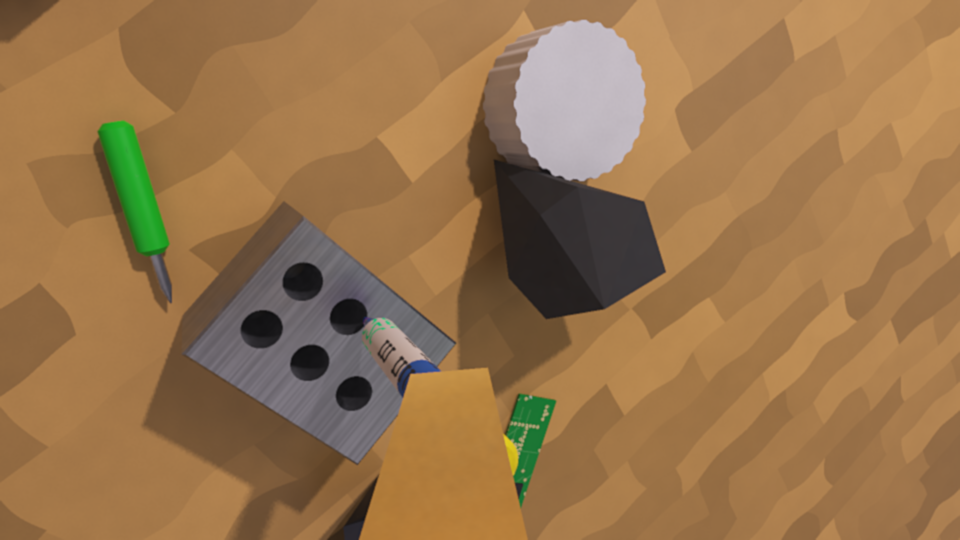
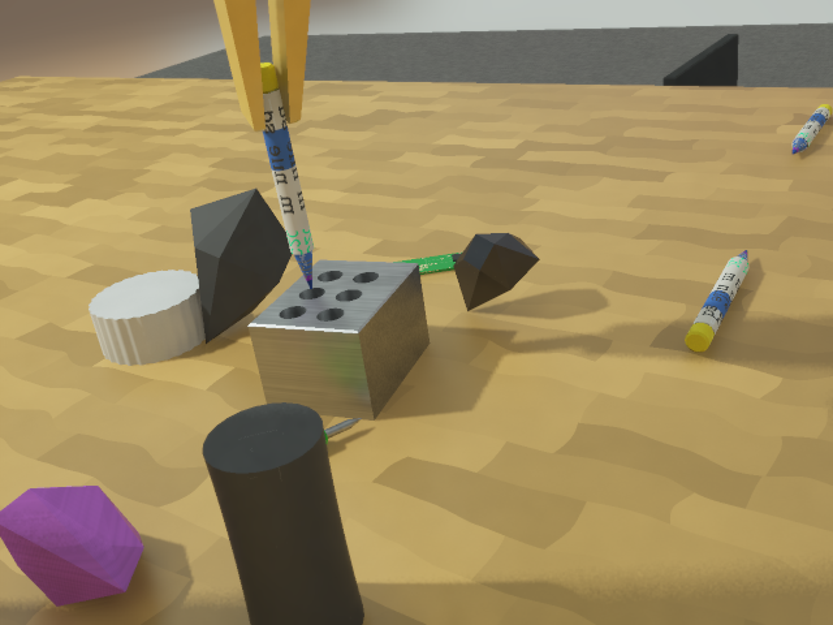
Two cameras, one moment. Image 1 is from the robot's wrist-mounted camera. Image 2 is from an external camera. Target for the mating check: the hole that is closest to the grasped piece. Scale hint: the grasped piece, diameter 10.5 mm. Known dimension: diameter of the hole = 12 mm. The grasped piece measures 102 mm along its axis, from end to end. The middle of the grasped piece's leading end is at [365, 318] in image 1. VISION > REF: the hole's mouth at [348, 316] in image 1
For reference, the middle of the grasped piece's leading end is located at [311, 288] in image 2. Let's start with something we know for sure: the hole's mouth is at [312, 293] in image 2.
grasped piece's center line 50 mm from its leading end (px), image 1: [408, 368]
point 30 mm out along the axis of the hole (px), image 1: [374, 346]
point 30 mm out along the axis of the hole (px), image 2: [299, 231]
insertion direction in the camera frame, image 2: [0.14, 0.89, 0.43]
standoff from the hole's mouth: 0 mm
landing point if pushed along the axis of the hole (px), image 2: [311, 288]
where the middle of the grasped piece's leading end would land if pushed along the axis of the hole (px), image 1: [365, 318]

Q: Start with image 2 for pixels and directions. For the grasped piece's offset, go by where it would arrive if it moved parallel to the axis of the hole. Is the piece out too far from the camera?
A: Yes

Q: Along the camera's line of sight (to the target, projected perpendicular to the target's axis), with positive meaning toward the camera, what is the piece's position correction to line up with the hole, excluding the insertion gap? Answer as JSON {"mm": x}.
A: {"mm": 5}

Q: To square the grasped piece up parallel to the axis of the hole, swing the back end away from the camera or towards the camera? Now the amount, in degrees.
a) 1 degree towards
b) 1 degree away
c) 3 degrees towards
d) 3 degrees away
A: d

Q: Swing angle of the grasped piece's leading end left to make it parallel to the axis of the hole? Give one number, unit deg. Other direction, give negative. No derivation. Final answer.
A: 1

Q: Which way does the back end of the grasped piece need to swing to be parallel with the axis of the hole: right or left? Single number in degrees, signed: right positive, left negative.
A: 1
